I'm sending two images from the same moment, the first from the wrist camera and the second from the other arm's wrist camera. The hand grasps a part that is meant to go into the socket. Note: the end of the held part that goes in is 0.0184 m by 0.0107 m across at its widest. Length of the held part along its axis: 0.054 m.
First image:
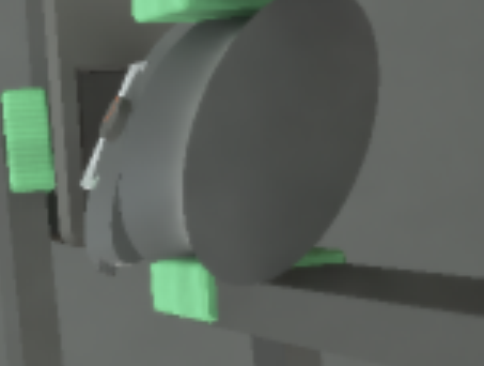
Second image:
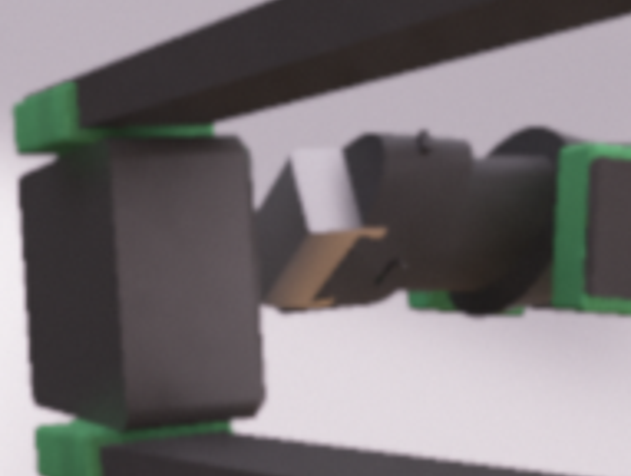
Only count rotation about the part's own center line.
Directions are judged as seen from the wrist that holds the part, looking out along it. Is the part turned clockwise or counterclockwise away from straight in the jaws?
Clockwise
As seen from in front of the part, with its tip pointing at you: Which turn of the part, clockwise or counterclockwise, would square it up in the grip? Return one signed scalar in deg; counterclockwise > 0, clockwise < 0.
-28
